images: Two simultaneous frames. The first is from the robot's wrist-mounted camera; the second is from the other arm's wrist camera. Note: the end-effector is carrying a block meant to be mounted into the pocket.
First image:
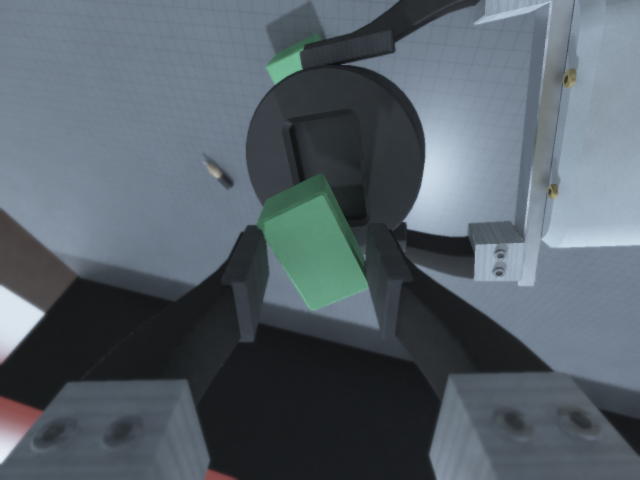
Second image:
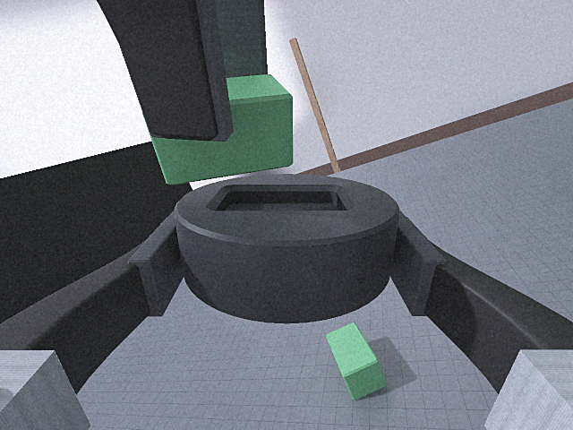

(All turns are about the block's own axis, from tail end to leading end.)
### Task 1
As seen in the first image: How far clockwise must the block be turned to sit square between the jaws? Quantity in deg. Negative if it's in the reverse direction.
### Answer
25.7
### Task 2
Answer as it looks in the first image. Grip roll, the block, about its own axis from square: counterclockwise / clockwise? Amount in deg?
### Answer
25.7° counterclockwise
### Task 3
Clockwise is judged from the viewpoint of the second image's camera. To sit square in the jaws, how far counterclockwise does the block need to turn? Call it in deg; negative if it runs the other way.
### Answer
-25.7
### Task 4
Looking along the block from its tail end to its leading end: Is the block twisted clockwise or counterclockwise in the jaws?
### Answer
Counterclockwise
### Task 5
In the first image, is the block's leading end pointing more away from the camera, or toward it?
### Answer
Away
